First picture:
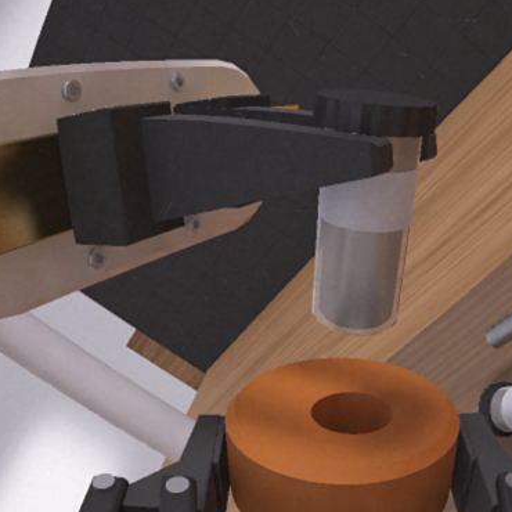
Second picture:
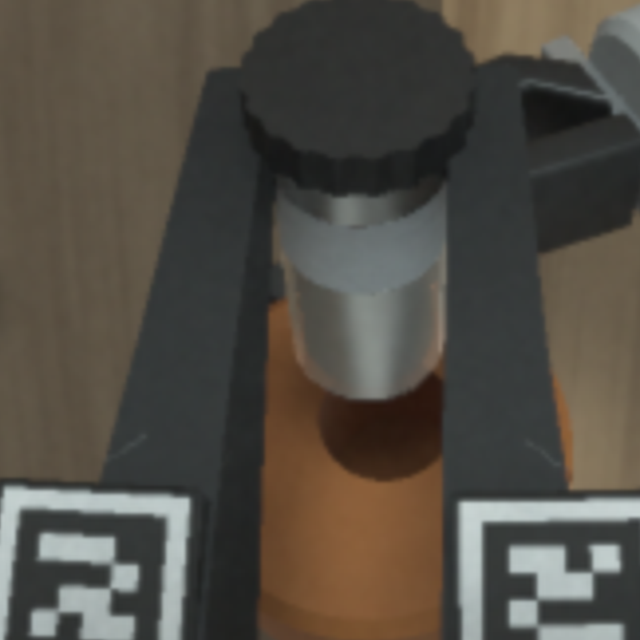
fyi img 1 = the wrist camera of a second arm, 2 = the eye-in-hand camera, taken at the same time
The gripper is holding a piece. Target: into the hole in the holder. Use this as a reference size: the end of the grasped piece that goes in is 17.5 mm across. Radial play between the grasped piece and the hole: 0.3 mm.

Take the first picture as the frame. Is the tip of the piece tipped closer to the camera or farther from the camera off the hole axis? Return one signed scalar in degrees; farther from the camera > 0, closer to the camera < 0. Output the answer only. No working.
7
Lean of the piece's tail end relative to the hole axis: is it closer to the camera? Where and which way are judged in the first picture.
Yes
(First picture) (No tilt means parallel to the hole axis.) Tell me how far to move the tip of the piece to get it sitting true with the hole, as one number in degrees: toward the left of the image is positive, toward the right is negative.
-4°
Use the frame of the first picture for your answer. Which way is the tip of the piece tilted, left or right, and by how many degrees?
Left, 4 degrees
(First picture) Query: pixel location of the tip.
(354, 316)
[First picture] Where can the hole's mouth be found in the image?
(351, 411)
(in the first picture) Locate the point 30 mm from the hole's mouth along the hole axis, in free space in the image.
(356, 280)
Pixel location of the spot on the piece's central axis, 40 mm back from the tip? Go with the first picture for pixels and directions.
(374, 118)
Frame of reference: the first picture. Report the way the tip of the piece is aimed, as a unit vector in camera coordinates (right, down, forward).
[-0.06, 0.87, 0.48]
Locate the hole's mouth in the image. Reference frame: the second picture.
(386, 417)
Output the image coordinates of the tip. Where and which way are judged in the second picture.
(368, 340)
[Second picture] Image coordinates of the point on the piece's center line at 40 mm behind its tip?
(358, 100)
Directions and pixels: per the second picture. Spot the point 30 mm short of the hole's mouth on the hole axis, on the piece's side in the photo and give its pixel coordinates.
(360, 309)
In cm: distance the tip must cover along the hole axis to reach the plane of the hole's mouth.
2.2 cm
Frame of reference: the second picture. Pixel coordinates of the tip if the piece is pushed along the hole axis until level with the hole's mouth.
(387, 418)
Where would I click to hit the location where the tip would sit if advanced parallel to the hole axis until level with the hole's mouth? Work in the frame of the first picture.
(351, 412)
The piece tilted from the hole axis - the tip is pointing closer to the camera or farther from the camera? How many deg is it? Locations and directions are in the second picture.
Closer, 5°
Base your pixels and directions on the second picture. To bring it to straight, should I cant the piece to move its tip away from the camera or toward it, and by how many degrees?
Tip away from the camera, 5°
